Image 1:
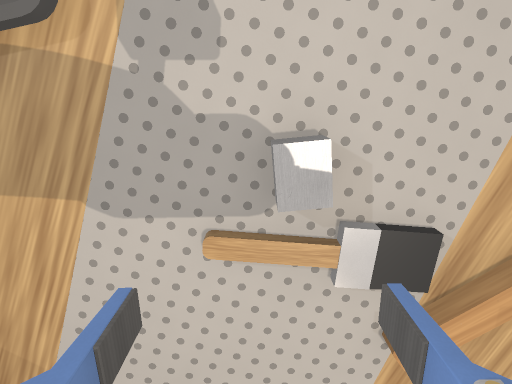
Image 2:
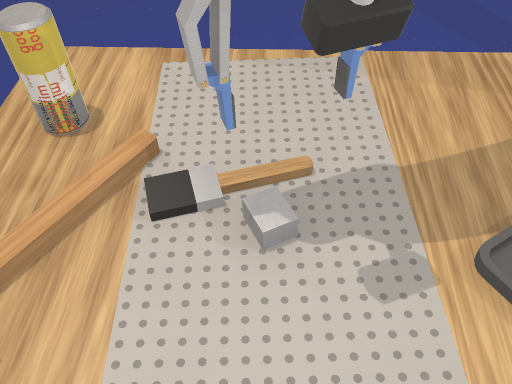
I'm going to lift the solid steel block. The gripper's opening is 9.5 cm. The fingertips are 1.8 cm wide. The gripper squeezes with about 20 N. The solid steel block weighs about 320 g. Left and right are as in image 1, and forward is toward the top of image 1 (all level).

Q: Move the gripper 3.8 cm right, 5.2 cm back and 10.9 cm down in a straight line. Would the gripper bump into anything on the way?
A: Yes
